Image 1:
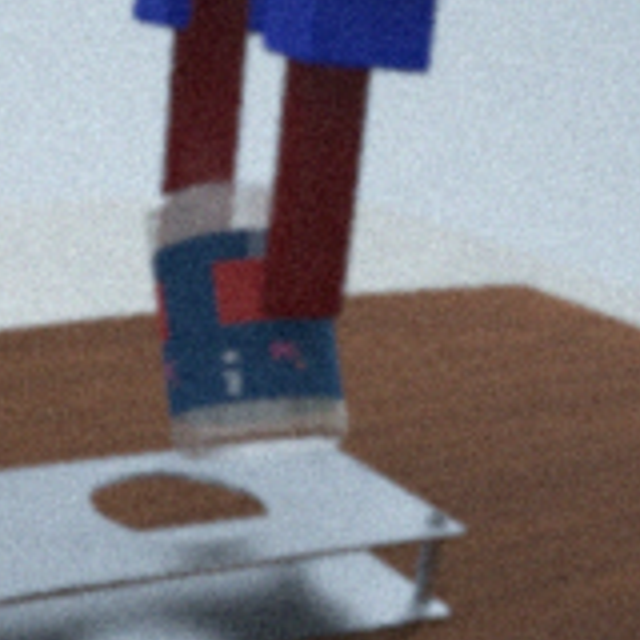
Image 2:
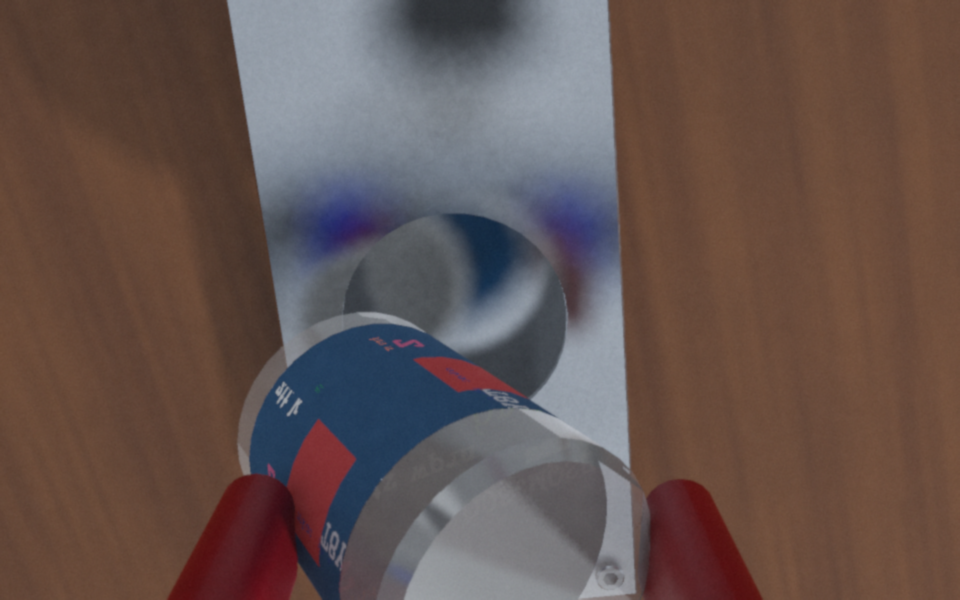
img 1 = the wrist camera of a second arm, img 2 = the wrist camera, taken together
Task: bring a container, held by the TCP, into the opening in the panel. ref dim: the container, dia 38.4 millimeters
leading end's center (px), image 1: [261, 449]
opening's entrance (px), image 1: [178, 503]
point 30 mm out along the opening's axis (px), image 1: [190, 381]
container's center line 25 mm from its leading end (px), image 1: [248, 338]
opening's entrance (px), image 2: [455, 324]
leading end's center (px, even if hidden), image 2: [349, 419]
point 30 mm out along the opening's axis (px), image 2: [454, 386]
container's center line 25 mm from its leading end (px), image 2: [413, 483]
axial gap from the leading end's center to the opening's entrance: 19.5 mm
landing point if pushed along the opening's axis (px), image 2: [360, 376]
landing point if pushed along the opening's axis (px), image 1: [251, 530]
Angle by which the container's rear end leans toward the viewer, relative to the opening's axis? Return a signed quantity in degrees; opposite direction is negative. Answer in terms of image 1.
-25.4
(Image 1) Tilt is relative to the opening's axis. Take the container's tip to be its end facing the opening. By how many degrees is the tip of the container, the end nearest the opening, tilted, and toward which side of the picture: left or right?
12.6° to the right
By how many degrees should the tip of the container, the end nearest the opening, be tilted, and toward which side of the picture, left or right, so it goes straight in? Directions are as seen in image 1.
12.6° to the left
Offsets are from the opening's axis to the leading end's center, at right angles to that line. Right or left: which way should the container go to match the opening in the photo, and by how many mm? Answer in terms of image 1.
Left, 17.3 mm
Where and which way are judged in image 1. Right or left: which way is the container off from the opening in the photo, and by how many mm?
Right, 17.3 mm
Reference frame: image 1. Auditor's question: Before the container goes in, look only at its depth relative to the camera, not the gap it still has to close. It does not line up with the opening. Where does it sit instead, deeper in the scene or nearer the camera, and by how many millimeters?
Nearer the camera, 10.8 mm
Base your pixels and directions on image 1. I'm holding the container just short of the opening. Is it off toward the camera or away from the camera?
It's off toward the camera.
